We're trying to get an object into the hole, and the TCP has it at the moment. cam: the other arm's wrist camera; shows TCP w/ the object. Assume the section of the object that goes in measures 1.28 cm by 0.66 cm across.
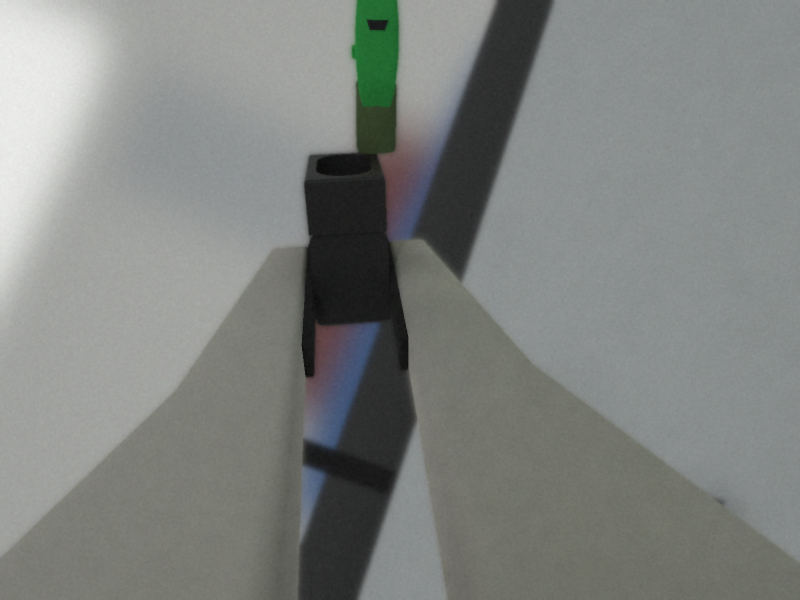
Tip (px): (375, 147)
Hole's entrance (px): (343, 164)
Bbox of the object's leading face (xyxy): [356, 141, 395, 154]
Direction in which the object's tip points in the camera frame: [-0.02, 0.91, 0.41]
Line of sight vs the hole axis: 77°
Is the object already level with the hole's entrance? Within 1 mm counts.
Yes
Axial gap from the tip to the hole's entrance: 0.6 mm
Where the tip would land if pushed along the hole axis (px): (376, 151)
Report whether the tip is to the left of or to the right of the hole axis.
Right
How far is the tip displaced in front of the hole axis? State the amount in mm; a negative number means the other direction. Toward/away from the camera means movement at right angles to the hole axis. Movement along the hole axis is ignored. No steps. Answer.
-8.7
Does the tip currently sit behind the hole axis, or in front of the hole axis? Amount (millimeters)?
Behind, 8.7 mm
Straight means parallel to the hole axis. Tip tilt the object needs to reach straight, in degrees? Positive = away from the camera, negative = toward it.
+2°
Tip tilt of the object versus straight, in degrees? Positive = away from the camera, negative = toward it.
-2°
